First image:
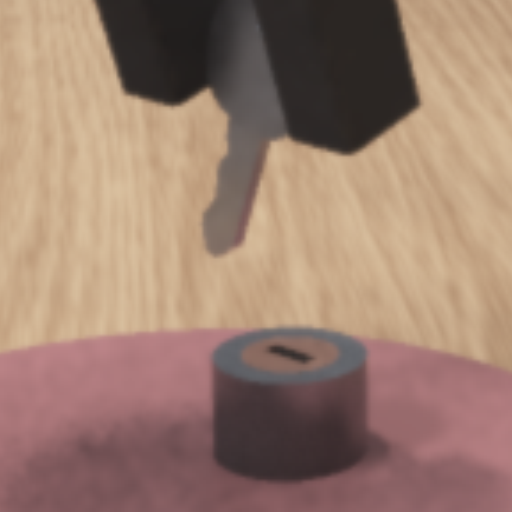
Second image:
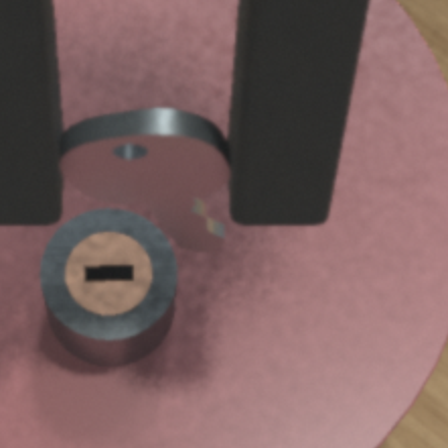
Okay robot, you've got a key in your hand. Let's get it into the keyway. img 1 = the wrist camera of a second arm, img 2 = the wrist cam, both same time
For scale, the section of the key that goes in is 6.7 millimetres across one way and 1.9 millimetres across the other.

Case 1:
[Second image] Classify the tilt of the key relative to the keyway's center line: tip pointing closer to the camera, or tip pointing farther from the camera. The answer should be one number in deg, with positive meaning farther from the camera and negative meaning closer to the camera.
2.6

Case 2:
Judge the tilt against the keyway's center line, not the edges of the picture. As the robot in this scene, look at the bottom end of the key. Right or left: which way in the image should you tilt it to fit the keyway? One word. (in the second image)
left

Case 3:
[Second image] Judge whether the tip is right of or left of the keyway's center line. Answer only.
right

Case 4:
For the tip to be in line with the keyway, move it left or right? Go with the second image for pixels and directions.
left

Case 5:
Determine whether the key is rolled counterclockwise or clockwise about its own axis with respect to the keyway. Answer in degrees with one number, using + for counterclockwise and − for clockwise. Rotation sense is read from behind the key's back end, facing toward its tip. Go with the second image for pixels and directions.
-1.8
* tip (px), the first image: x=215, y=253
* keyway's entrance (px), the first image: x=290, y=354
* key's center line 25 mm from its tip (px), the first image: x=258, y=92
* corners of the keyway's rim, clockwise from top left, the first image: x=263, y=350, x=276, y=344, x=317, y=358, x=303, y=363
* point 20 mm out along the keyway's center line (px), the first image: x=289, y=211
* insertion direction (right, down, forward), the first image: [-0.04, 0.97, 0.25]
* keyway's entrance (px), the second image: x=108, y=273
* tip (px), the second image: x=208, y=245
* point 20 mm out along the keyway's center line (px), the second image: x=105, y=218
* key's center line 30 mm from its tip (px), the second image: x=144, y=158
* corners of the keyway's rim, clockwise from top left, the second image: x=83, y=265, x=133, y=264, x=133, y=280, x=83, y=282
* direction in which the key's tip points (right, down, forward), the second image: [0.30, 0.14, 0.94]
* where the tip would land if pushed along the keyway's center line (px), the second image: x=204, y=273
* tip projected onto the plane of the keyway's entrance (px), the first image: x=216, y=328

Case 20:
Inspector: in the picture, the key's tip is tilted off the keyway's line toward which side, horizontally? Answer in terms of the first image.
Left

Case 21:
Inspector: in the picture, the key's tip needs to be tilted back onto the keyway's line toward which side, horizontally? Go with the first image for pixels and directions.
Right

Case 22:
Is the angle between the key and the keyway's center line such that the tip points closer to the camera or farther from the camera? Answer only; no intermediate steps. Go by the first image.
farther
